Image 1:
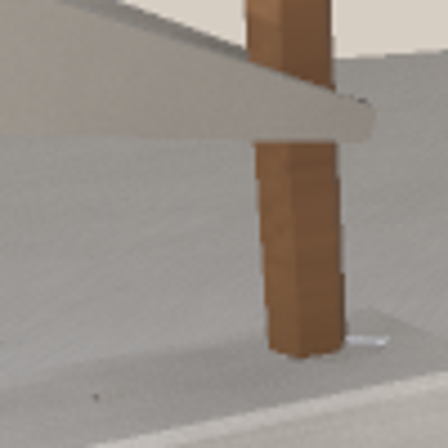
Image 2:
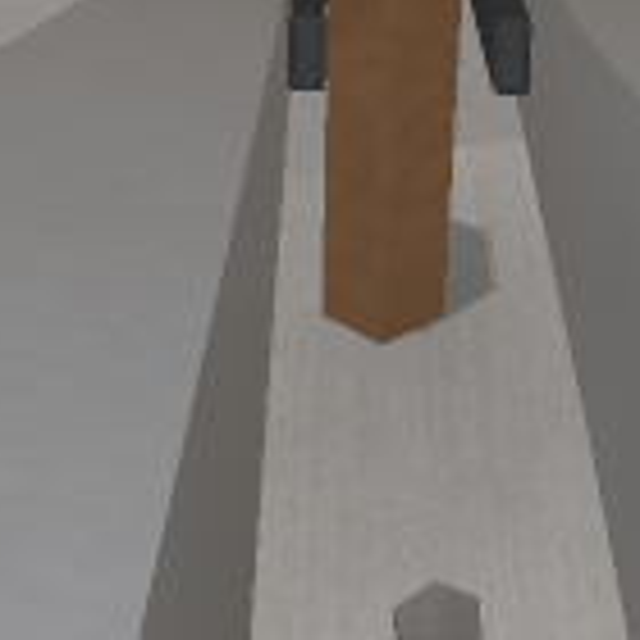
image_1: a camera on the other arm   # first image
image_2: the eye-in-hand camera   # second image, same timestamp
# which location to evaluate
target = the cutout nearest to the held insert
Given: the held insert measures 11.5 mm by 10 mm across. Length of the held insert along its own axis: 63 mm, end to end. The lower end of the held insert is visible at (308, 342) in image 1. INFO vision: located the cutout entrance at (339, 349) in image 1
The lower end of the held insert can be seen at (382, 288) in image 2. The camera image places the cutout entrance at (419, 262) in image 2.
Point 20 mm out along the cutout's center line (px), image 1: (322, 204)
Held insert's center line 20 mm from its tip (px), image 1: (299, 203)
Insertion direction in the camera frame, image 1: [0.09, 0.96, 0.28]
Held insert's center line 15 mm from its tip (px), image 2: (387, 143)
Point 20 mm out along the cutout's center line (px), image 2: (386, 73)
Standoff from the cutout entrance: 1.0 mm
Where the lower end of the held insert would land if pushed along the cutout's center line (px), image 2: (383, 297)
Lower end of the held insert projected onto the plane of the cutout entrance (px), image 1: (308, 349)
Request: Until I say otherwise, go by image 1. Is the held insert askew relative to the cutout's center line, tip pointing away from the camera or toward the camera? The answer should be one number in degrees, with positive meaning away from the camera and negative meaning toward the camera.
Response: 9
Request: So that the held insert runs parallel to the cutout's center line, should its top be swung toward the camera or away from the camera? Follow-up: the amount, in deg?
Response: Away, 9 degrees
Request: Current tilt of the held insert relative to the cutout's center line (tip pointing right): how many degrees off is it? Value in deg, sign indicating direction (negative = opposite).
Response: -3
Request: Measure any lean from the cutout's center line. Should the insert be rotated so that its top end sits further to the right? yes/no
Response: no
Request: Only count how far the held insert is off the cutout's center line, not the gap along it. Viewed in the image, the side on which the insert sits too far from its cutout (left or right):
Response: Left
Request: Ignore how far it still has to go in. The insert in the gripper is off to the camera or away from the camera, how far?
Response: Away from the camera, 1.9 mm.
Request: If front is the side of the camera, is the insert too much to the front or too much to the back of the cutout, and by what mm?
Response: Too much to the back, 1.9 mm.
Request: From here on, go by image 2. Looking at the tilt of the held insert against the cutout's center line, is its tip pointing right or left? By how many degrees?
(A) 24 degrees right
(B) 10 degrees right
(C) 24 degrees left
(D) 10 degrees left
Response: D
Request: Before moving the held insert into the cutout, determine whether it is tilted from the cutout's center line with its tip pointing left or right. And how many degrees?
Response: Left, 10 degrees
